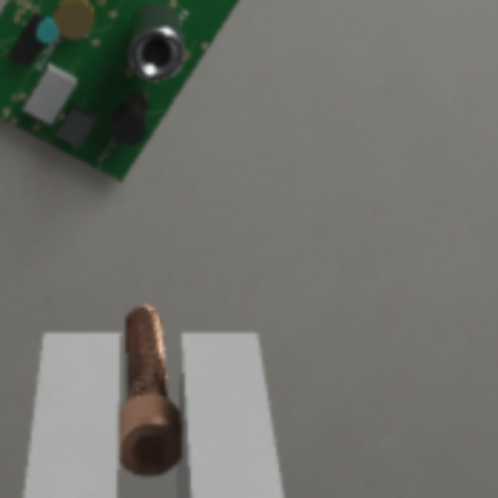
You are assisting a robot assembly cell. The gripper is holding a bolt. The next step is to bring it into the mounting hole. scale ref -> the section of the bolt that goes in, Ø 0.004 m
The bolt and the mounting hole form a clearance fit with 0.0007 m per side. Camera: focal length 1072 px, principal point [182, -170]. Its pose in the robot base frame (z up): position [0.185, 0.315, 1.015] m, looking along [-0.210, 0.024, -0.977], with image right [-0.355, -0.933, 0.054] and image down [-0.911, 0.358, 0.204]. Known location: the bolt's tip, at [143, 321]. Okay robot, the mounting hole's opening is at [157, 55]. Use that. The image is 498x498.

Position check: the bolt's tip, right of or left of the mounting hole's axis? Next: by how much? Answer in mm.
left, 4 mm

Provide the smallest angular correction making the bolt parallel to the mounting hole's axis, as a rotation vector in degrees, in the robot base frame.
[-2, -2, 0]

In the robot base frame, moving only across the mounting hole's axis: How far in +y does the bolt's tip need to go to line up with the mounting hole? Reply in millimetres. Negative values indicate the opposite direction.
-4

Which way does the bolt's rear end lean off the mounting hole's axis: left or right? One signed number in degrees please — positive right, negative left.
+1

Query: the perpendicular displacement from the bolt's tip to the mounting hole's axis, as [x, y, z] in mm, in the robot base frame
[-0.1, -3.8, 0.0]

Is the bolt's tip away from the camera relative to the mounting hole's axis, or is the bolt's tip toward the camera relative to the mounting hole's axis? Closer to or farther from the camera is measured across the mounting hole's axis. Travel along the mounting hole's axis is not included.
away

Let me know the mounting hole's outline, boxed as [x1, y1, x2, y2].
[141, 40, 172, 69]

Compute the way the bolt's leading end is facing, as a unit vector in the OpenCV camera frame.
[-0.07, -0.17, 0.98]

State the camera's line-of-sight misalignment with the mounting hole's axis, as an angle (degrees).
24°

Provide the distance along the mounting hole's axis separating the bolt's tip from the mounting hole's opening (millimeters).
67 mm

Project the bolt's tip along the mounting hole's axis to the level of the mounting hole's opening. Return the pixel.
[136, 62]

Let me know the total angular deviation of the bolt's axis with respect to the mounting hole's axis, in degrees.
2°
